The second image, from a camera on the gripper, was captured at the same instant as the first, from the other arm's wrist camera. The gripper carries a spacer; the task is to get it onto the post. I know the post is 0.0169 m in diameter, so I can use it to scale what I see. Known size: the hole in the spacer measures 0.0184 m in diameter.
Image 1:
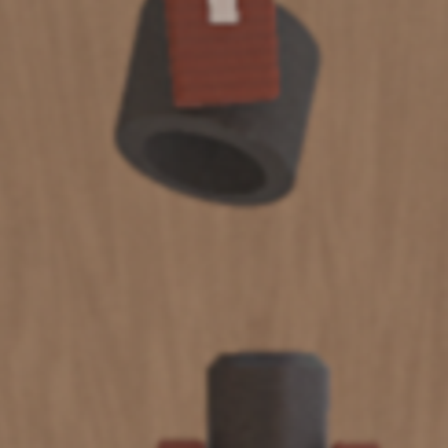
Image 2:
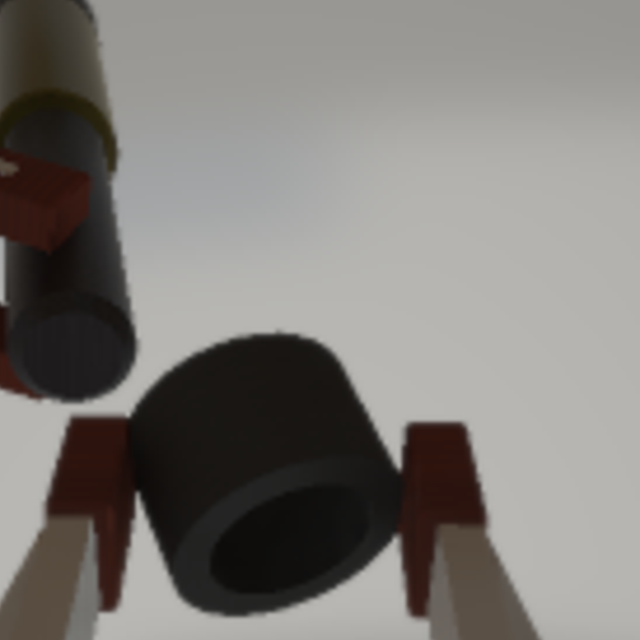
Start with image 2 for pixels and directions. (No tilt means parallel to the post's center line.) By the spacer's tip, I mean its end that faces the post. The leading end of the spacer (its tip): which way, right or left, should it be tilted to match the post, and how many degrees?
Right, 10°
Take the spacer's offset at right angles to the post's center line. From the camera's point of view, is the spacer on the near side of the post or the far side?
The near side.
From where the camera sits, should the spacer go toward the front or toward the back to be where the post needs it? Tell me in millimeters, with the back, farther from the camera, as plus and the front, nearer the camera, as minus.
+5 mm
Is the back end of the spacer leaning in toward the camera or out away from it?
away
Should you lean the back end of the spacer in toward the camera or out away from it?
toward
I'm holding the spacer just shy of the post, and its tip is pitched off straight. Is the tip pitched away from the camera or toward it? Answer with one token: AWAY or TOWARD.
TOWARD
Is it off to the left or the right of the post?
right
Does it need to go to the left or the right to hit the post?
left
